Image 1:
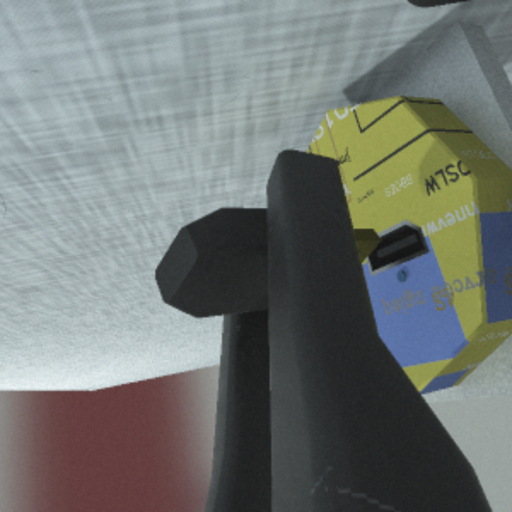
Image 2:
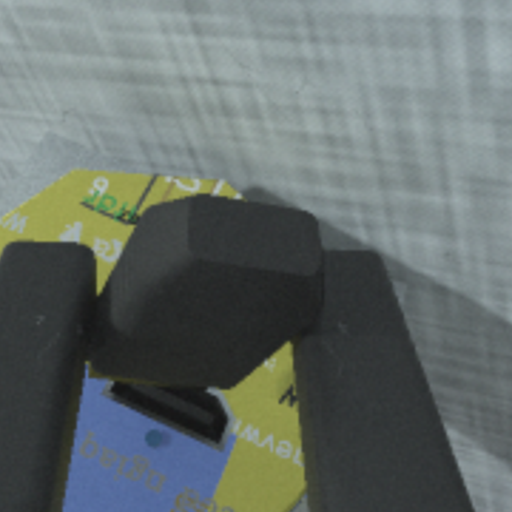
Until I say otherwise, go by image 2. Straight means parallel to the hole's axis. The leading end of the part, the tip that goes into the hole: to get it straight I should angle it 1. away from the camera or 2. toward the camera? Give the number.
2
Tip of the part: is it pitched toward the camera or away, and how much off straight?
Away, 4°
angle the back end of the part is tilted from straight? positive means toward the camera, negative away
+4°
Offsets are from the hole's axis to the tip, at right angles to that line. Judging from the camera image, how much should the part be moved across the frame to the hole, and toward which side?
3.7 mm toward the right
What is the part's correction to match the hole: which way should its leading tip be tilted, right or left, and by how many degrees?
Right, 10 degrees
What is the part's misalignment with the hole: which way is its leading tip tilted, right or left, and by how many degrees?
Left, 10 degrees
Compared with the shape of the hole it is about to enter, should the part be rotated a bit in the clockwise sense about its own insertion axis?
Yes
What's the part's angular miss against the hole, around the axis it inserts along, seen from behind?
22 degrees counterclockwise
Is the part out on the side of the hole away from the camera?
Yes
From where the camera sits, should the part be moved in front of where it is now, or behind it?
in front
